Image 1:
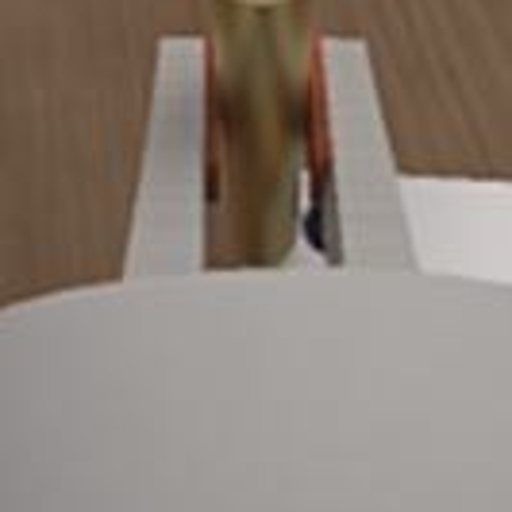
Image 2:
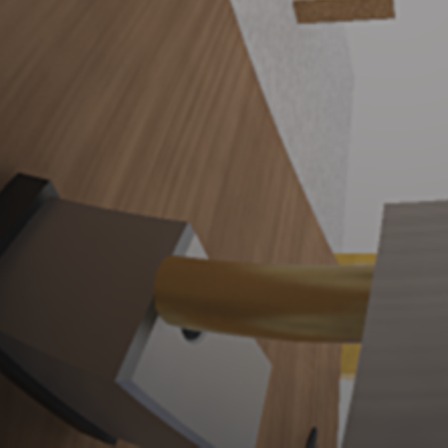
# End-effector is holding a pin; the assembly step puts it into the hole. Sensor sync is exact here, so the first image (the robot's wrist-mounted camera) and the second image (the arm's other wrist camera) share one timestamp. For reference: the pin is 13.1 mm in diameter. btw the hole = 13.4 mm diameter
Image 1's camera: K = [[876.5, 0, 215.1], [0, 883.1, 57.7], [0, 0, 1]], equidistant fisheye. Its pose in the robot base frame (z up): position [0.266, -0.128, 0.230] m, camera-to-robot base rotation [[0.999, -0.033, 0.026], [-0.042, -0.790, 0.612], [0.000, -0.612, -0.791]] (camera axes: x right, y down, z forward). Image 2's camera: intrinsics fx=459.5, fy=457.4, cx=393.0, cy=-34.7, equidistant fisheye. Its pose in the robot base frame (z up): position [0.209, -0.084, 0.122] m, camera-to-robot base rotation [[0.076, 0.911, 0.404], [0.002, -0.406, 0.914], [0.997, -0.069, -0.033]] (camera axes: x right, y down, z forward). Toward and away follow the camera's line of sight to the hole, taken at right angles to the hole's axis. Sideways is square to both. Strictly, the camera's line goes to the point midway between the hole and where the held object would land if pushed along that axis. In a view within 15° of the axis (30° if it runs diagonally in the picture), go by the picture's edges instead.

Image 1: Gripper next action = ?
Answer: Swing the pin's back end 3° to the right, pivoting on its tip. Shift the pin 13.8 mm to the right and 6.4 mm away from the viewer. Then slide it straight in.
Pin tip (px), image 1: (263, 234)
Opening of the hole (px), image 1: (337, 225)
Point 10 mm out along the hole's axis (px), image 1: (344, 201)
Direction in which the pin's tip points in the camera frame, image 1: [0.05, 0.61, 0.79]
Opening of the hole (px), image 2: (196, 310)
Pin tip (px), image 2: (174, 290)
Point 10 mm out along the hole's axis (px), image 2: (243, 318)
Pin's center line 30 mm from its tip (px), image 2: (348, 304)
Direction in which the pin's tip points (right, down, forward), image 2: [-0.99, 0.11, 0.05]
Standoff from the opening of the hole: 2.9 mm
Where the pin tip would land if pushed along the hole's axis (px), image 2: (160, 287)
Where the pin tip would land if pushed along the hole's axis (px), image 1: (262, 241)
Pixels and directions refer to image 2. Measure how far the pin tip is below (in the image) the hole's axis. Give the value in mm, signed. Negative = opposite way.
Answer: -3.2
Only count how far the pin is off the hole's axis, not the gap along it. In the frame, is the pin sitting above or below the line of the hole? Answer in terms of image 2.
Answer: Above
